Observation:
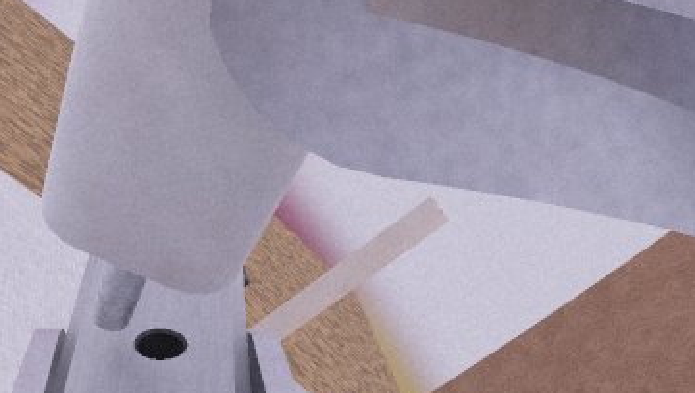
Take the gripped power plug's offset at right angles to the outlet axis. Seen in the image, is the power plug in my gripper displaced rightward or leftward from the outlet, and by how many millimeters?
Leftward, 3.4 mm
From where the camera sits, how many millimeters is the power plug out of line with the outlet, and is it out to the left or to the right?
3.4 mm, to the left
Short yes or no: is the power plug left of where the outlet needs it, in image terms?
Yes
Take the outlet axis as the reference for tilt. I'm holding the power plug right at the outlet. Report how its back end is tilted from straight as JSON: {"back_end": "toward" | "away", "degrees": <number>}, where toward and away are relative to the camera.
{"back_end": "toward", "degrees": 22}
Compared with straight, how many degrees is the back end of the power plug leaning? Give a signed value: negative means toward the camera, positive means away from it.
-22°
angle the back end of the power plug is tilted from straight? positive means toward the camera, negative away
+22°
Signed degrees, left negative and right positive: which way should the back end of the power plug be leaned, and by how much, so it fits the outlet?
-14°
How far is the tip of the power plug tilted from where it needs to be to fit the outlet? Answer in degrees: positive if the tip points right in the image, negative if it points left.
-14°
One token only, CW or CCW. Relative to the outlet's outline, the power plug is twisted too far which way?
CW
